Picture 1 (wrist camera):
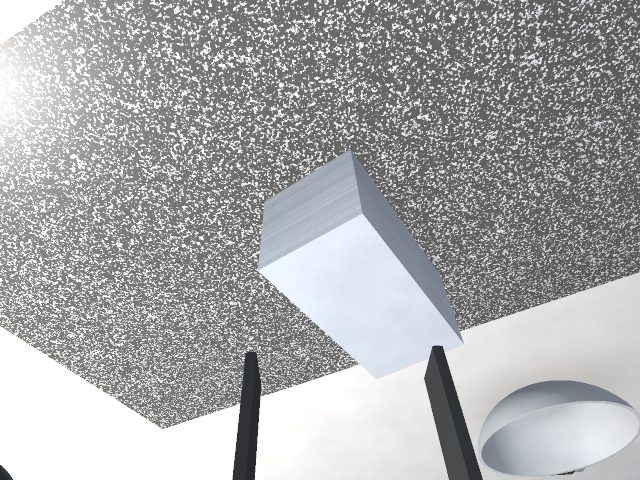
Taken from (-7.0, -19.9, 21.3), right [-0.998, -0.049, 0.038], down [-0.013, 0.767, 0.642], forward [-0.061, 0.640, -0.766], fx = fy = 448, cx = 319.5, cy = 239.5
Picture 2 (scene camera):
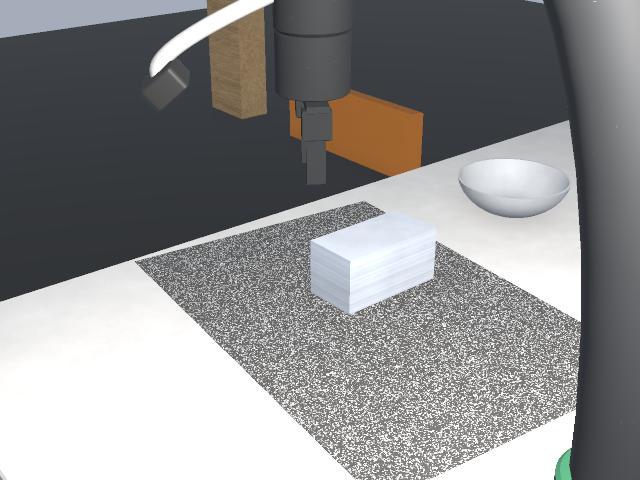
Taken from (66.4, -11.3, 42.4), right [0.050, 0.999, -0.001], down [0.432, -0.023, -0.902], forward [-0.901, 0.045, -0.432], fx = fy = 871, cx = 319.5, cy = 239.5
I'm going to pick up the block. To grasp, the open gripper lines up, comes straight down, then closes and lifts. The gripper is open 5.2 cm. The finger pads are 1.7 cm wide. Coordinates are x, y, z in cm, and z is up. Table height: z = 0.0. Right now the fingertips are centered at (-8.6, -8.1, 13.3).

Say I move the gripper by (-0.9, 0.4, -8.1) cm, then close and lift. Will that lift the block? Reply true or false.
false

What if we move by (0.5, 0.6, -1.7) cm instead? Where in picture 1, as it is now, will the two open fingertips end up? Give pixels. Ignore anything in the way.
(247, 334) and (398, 329)

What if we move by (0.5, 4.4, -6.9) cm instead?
(262, 297) and (368, 294)

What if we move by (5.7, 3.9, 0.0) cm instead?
(99, 431) and (247, 425)
